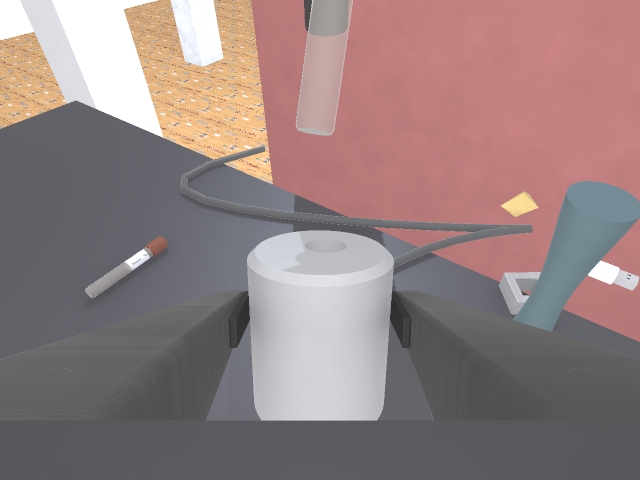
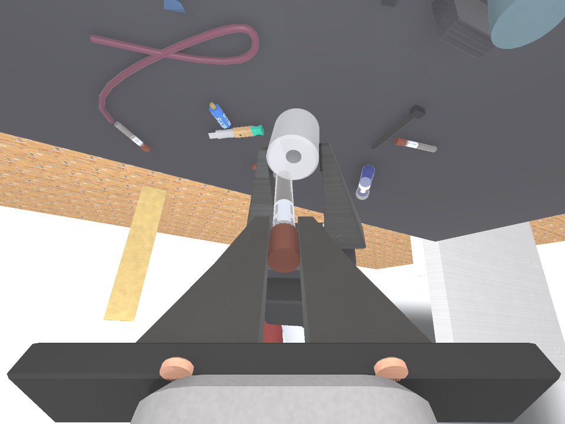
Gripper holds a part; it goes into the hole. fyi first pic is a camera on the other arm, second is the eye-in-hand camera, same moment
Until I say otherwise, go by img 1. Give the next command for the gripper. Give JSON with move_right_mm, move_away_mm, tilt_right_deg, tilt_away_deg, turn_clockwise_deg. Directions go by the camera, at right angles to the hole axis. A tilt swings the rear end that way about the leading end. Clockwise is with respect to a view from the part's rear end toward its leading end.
{"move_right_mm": 2.7, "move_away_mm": -3.1, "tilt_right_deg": -8, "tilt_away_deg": -12, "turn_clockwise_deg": 0}
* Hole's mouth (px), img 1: [325, 245]
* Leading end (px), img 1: [314, 131]
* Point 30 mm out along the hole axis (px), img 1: [327, 100]
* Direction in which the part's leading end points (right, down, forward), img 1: [-0.14, 0.98, 0.11]
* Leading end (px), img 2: [283, 177]
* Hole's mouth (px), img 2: [293, 156]
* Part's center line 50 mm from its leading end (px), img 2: [283, 237]
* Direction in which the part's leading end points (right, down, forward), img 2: [0.00, -0.52, 0.85]
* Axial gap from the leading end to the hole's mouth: 23.8 mm
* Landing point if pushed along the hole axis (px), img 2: [288, 152]
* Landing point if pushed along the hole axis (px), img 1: [313, 240]

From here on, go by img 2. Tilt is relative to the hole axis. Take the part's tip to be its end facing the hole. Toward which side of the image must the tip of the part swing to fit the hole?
Right

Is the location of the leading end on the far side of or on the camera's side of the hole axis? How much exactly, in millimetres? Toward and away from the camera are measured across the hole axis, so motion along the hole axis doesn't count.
Camera's side, 2.3 mm
